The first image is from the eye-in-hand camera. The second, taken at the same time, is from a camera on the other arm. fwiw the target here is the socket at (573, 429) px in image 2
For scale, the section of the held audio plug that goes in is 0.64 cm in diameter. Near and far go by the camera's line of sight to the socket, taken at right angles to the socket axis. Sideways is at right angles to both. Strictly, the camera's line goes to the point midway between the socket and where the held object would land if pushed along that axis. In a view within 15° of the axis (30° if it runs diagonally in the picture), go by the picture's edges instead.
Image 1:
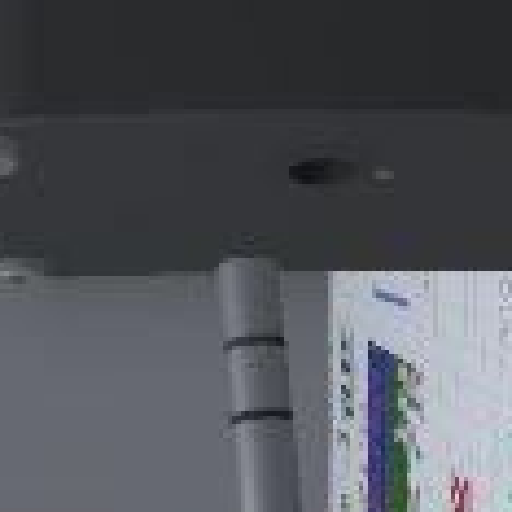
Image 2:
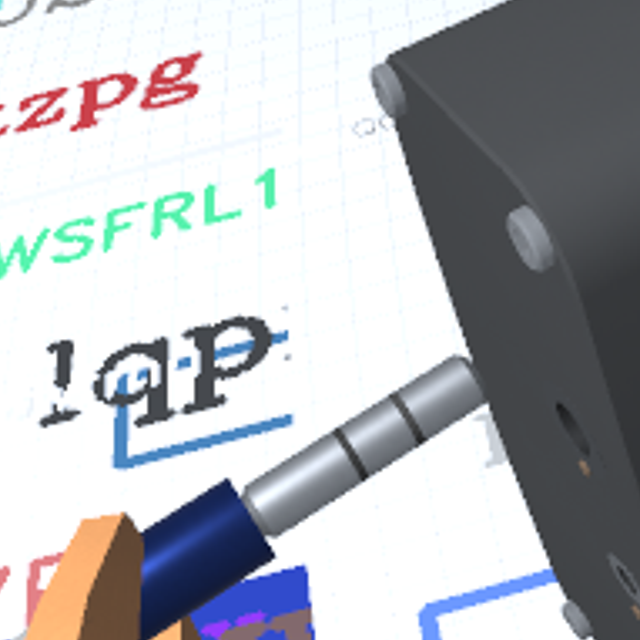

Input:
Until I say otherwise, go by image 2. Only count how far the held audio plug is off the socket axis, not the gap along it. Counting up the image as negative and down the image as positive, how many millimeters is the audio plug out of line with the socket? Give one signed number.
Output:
-10.4 mm

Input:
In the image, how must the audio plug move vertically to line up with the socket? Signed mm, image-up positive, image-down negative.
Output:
-10.4 mm

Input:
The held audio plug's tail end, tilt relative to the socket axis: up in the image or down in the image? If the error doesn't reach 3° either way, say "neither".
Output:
neither

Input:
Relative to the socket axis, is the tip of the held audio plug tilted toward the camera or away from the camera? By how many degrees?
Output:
2° toward

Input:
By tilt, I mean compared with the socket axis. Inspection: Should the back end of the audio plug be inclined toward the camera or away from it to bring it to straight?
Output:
The back end should be inclined 2° toward the camera.

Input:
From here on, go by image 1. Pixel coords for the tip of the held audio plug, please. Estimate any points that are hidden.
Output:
(245, 258)

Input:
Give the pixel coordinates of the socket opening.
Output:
(323, 171)

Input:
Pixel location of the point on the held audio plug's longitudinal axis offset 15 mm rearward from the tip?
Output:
(259, 401)

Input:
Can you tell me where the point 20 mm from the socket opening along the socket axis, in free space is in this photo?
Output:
(335, 366)

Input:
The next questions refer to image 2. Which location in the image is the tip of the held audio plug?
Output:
(476, 375)

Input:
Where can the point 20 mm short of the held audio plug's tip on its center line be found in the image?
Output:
(327, 469)

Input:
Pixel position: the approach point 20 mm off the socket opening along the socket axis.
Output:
(424, 519)

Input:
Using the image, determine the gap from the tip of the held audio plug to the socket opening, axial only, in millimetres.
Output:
6.7

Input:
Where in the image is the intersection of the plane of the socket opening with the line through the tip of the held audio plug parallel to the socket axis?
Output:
(525, 346)

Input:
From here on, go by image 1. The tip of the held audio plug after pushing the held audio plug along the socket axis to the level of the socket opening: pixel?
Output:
(242, 198)

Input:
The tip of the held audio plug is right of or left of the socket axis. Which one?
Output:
left

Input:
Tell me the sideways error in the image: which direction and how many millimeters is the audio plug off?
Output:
Left, 8.3 mm

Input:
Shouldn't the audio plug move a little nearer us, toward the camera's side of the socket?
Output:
Yes

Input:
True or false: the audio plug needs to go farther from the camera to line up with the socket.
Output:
False
